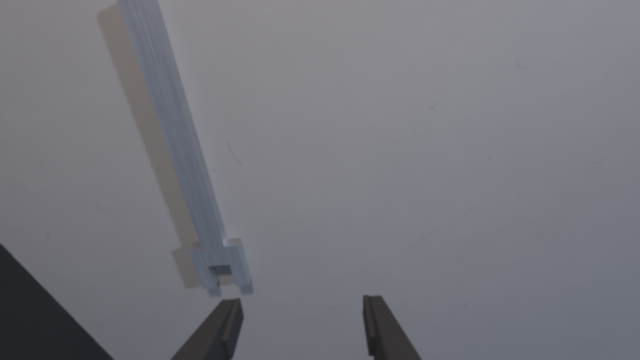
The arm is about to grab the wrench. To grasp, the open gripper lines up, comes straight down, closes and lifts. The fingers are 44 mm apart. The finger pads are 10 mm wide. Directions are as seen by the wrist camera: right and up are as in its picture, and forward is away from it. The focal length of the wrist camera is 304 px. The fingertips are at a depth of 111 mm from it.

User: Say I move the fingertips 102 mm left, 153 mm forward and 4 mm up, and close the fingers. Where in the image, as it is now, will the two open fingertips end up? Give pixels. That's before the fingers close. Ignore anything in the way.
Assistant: [170, 228] and [220, 227]

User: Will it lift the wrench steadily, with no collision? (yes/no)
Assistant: no
